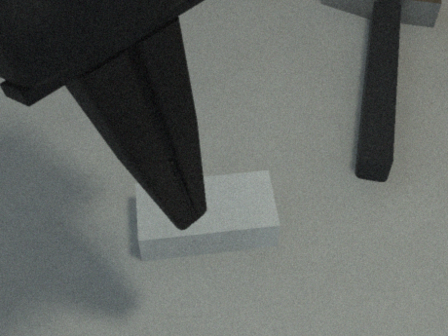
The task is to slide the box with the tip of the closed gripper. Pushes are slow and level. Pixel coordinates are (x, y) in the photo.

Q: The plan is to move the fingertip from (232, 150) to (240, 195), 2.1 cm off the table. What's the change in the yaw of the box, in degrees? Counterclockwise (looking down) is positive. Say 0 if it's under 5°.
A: -18

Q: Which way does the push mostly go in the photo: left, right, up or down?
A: down
